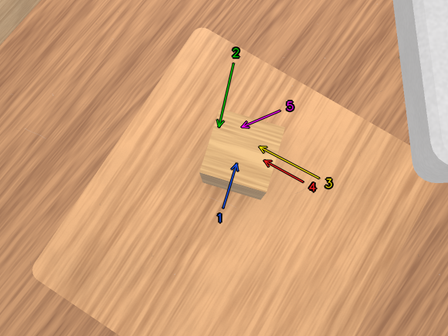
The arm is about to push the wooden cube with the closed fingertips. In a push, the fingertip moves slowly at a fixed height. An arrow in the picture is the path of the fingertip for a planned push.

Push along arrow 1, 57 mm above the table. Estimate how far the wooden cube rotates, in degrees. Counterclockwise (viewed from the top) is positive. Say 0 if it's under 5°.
0
